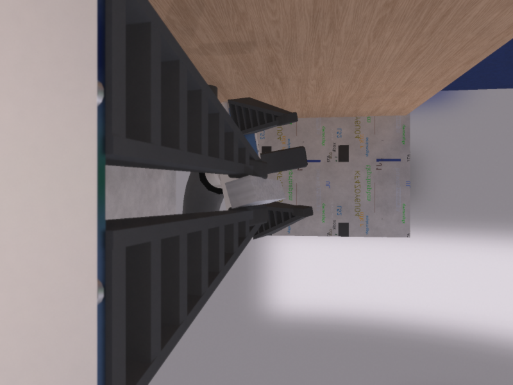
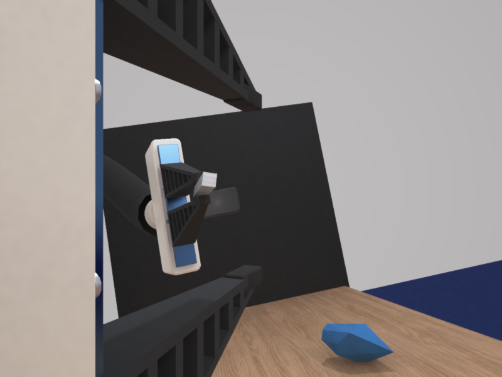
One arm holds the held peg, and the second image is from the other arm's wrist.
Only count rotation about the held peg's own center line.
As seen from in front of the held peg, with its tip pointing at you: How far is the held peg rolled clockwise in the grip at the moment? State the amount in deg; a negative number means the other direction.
16.3
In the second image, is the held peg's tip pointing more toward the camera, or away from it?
Toward
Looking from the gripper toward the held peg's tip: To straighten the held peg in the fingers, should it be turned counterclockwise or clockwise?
Clockwise
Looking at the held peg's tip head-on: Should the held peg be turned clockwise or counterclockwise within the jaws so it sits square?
Counterclockwise
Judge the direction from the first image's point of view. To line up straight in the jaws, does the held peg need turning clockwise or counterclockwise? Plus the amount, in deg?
16.3 degrees clockwise
